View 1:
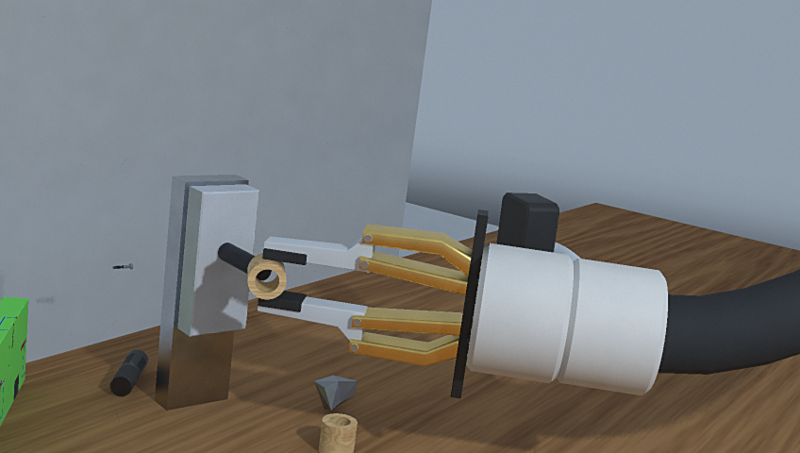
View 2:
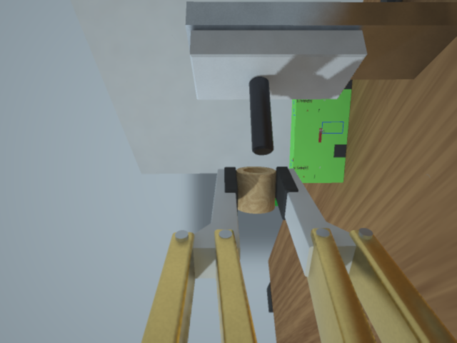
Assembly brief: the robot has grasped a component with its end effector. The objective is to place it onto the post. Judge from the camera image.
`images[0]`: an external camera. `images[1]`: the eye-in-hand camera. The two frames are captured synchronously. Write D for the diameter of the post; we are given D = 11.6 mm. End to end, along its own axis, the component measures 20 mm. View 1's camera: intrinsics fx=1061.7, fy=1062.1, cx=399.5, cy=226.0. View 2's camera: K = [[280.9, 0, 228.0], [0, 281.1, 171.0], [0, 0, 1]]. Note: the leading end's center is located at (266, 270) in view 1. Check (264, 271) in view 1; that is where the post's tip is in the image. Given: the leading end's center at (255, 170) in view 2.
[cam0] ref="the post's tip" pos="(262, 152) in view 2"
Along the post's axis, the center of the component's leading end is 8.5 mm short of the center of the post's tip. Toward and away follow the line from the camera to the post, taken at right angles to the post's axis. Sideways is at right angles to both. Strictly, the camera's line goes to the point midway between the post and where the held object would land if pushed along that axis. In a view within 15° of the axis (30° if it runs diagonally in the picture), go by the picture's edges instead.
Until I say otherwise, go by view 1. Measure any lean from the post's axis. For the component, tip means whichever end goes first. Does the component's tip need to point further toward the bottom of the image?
Yes

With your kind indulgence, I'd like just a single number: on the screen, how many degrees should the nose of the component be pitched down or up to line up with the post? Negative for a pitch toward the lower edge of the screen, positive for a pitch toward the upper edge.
-14°

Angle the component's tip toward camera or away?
toward

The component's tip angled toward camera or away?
away

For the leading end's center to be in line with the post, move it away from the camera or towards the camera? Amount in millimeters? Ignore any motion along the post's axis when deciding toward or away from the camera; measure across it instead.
5.7 mm away

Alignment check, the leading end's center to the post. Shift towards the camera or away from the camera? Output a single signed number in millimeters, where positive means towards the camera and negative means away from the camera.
-5.7

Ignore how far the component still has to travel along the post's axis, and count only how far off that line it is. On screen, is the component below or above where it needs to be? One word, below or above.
above
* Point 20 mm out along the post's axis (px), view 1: (283, 282)
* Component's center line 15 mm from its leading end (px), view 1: (266, 278)
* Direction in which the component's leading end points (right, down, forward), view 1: [-0.15, -0.24, 0.96]
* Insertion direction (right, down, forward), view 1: [-0.64, -0.26, 0.73]
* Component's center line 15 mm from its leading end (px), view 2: (255, 197)
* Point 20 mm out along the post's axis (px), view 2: (265, 188)
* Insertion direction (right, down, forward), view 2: [-0.01, -0.95, 0.33]
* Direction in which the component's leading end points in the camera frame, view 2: [0.00, -0.98, -0.21]
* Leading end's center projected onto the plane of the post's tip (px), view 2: (255, 155)
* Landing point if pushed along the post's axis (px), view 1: (258, 266)
